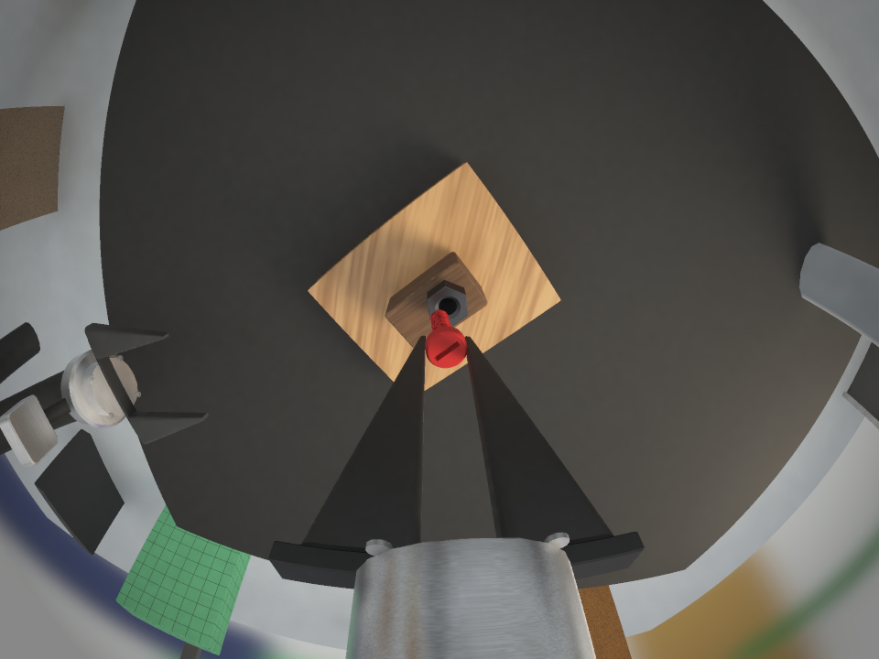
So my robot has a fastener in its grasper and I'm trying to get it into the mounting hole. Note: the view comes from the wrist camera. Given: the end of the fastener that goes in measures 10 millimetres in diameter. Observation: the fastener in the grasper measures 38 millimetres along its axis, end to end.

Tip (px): [439, 317]
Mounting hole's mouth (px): [447, 307]
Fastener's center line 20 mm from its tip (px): [443, 334]
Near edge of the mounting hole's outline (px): [447, 299]
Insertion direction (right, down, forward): [-0.02, -0.43, 0.90]
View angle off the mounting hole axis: 22 degrees
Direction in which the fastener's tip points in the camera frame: [-0.09, -0.43, 0.90]
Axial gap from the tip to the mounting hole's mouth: 13 mm
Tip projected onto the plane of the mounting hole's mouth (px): [438, 308]

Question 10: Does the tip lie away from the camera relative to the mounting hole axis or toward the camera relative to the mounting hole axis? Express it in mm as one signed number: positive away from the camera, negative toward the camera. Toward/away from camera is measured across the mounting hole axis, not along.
0

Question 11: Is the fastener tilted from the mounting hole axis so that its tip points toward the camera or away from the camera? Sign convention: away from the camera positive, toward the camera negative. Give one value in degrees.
0

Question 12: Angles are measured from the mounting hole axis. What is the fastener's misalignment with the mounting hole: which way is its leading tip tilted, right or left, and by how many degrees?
Left, 4 degrees

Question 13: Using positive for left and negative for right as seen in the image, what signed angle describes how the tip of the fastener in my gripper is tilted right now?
4°
